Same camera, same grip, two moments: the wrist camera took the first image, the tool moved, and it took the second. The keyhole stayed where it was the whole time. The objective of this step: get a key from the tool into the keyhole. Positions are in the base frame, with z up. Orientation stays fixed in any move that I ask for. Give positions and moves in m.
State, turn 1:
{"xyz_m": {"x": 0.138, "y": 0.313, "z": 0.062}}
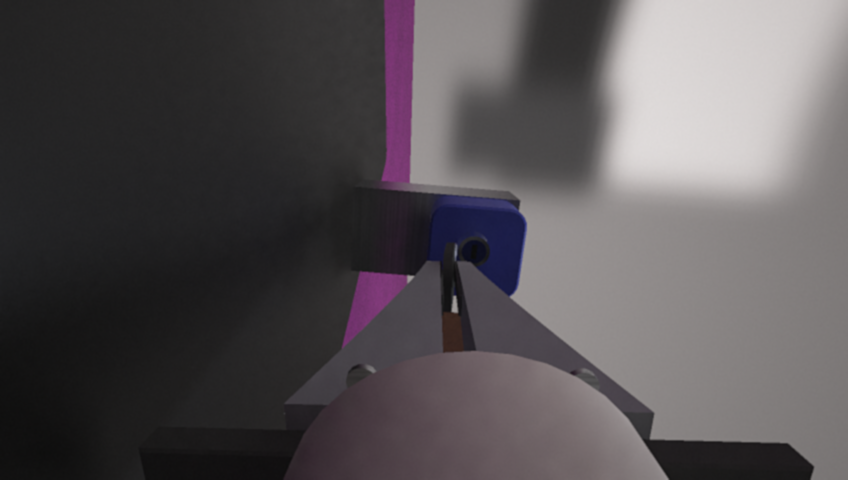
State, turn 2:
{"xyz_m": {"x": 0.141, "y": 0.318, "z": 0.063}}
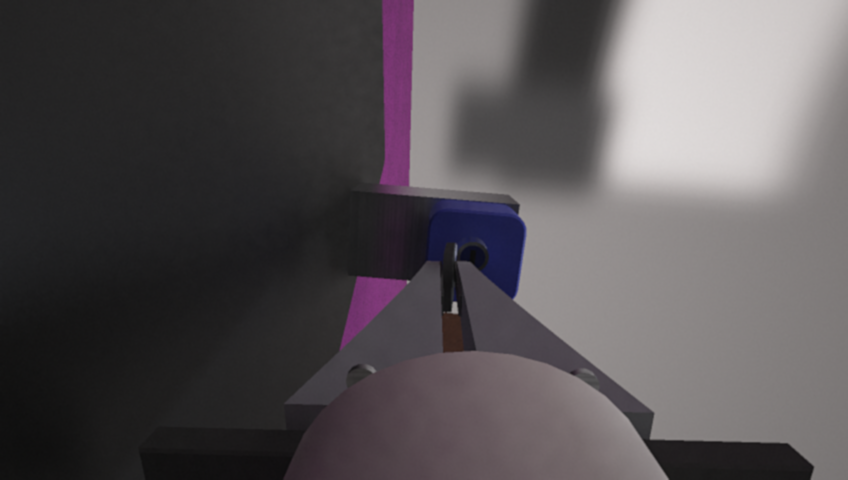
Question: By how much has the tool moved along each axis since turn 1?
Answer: {"x": 0.003, "y": 0.005, "z": 0.001}
